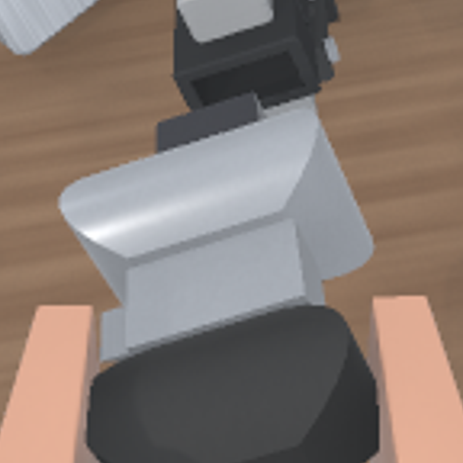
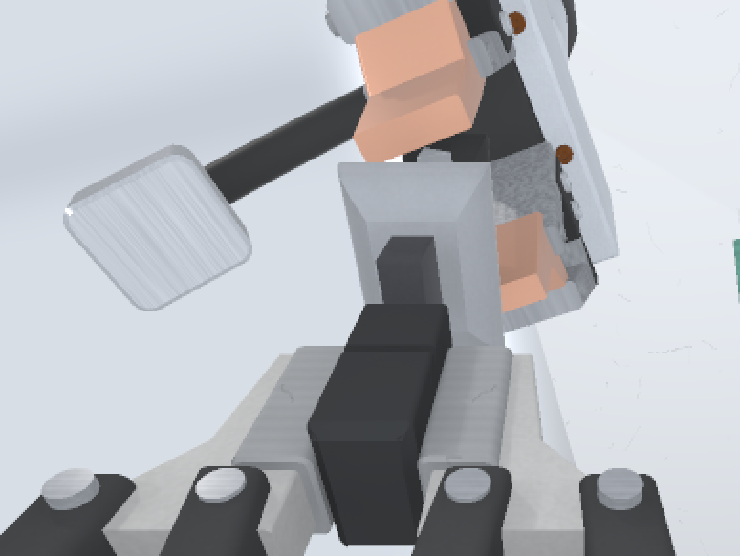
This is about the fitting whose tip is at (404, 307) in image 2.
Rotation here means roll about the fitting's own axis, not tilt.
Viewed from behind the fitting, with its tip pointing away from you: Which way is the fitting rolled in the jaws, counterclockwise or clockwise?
Counterclockwise
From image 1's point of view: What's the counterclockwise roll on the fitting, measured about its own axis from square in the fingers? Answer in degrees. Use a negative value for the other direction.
19
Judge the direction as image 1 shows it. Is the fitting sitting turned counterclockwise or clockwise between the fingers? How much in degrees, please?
Counterclockwise, 19°
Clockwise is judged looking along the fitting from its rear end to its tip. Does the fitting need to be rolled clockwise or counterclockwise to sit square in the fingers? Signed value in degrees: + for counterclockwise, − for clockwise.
-19
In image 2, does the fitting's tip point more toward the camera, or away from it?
Toward
